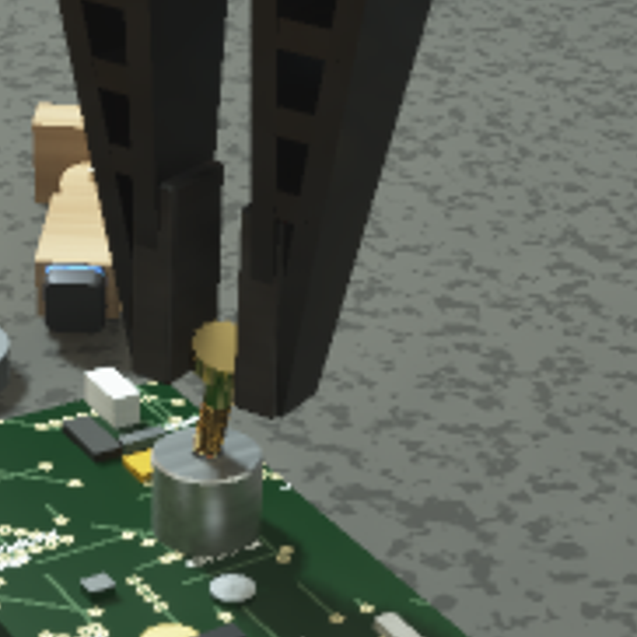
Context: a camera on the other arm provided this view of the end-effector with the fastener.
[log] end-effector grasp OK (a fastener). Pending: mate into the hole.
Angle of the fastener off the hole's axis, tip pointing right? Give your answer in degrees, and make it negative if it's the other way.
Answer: -7.9
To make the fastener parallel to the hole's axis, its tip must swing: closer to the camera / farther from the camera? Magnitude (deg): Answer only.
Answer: Closer, 15.7°
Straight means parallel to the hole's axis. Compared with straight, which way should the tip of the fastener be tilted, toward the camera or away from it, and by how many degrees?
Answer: Toward the camera, 15.7°
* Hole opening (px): [207, 452]
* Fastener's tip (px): [207, 446]
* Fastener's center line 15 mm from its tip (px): [224, 366]
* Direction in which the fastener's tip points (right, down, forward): [-0.24, 0.63, 0.74]
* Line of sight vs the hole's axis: 59.3°
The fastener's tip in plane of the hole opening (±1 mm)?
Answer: Yes
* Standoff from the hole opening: 1 mm
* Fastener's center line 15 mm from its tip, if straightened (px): [208, 346]
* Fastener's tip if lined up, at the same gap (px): [207, 446]
